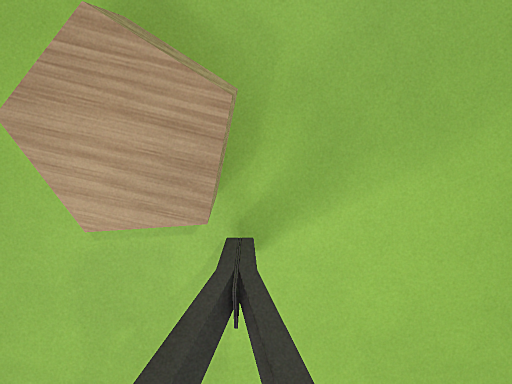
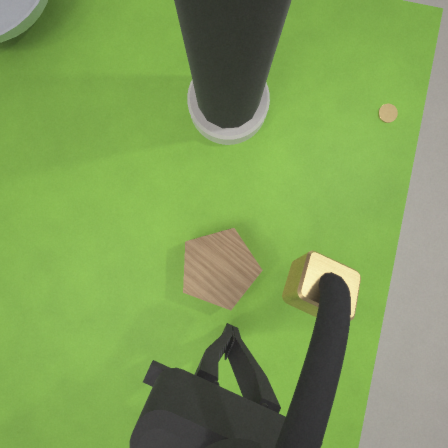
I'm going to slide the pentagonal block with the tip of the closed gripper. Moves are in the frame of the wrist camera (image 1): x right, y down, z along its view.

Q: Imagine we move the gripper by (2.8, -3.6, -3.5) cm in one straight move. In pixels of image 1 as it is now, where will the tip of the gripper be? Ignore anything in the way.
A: (306, 182)

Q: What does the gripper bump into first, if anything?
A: Nothing
